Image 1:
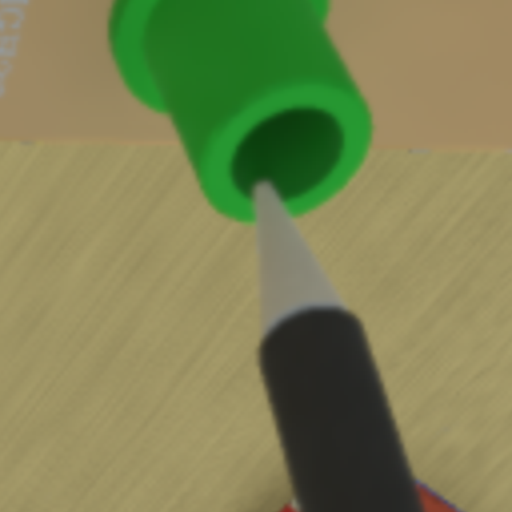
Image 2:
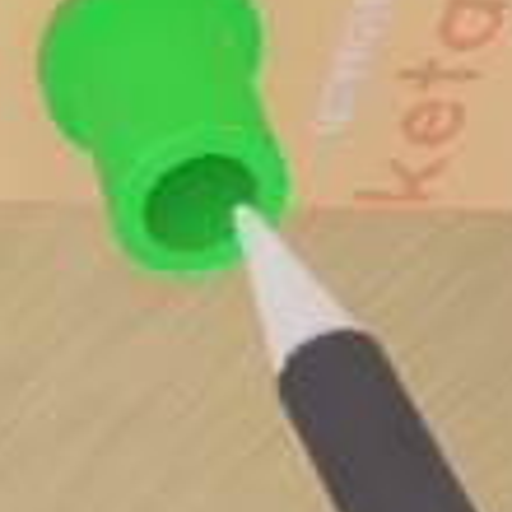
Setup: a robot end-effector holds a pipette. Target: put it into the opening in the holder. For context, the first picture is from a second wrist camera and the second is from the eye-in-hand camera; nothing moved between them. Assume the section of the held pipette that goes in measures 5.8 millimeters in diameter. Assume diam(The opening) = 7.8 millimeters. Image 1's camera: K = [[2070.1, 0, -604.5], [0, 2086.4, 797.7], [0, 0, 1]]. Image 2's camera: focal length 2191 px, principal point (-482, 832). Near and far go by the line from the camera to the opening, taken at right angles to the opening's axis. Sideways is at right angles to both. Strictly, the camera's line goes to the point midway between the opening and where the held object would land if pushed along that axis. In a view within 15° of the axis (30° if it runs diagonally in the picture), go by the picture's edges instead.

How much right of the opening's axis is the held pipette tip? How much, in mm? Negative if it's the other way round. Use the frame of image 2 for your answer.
2.3

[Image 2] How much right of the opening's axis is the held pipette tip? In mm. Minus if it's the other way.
2.3

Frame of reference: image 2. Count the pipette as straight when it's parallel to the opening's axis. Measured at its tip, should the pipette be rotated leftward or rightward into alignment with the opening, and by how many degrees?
Rightward, 4.8°

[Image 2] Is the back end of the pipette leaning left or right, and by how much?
Right, 4.8°
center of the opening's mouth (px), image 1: (286, 155)
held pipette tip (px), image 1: (262, 189)
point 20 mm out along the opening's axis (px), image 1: (372, 328)
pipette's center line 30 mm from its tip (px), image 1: (348, 471)
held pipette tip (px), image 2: (241, 211)
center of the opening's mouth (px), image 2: (200, 204)
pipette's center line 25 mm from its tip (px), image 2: (369, 445)
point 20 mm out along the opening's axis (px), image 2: (264, 386)
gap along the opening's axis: 2.5 mm
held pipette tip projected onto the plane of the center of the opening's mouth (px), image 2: (234, 190)
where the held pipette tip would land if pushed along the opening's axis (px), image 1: (253, 169)
